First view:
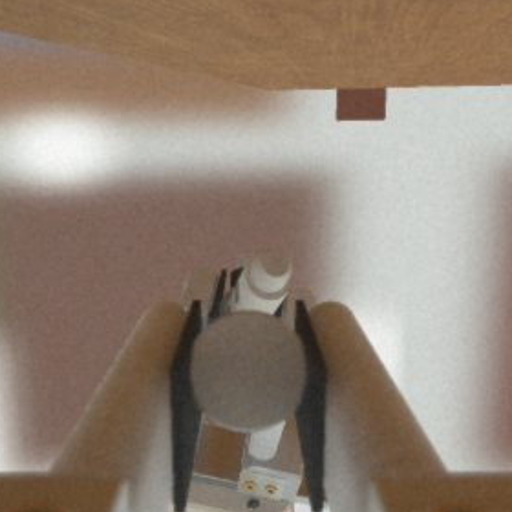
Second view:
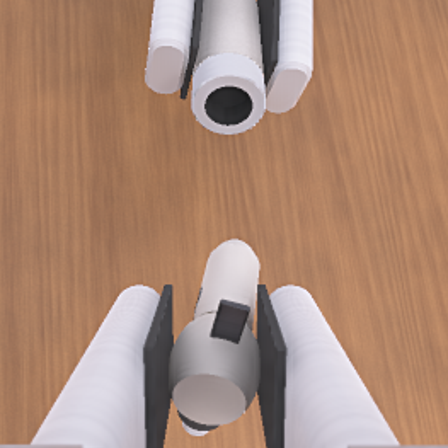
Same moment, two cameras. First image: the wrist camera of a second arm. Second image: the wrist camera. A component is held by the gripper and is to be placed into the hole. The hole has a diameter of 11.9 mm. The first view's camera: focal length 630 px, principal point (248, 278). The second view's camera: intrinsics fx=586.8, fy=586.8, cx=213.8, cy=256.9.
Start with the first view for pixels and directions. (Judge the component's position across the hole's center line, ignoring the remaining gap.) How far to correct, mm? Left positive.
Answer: 7.1 mm
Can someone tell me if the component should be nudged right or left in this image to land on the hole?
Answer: It should be nudged left.
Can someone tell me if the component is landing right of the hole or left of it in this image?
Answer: It's landing right of it.
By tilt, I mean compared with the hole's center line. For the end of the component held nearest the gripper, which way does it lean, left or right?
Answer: left
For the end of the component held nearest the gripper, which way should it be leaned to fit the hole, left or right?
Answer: right
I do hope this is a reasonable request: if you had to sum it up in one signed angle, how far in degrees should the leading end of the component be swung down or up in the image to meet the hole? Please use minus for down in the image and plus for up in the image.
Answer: -15°
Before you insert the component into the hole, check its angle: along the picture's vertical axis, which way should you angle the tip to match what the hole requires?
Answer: Down
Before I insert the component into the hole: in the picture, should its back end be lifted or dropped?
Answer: Lifted
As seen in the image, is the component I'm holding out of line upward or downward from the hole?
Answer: upward
